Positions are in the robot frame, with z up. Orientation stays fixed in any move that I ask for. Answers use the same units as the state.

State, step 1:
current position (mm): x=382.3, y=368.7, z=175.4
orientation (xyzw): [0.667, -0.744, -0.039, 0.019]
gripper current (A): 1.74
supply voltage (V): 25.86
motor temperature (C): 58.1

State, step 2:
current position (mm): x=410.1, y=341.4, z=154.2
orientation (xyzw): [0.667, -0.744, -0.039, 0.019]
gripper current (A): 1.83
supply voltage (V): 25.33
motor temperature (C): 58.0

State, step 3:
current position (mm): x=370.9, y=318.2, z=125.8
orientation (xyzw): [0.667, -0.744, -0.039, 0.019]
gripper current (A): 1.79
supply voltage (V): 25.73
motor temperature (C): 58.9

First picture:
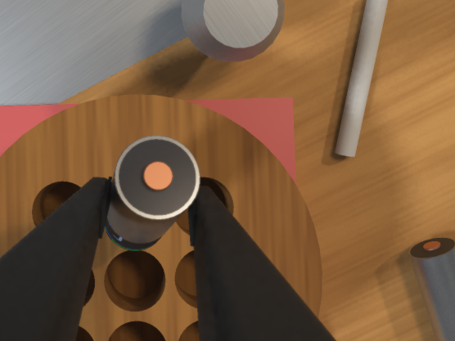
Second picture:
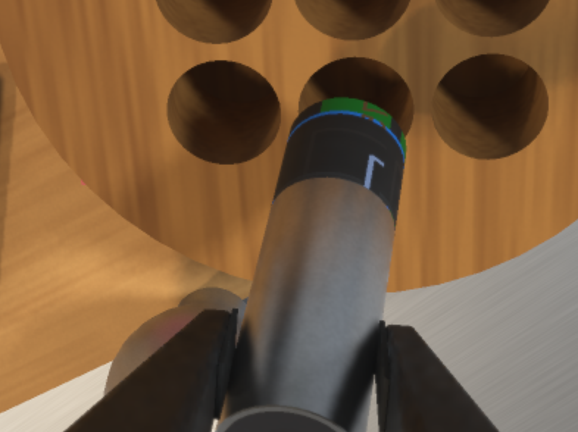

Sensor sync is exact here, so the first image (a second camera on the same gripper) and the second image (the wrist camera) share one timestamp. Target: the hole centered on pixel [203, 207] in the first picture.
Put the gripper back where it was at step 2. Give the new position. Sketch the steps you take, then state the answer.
Now at x=370.9, y=318.2, z=125.8
Move by x=39.2, y=23.2, z=28.4
x: 370.9 + 39.2 = 410.1
y: 318.2 + 23.2 = 341.4
z: 125.8 + 28.4 = 154.2
Answer: x=410.1, y=341.4, z=154.2
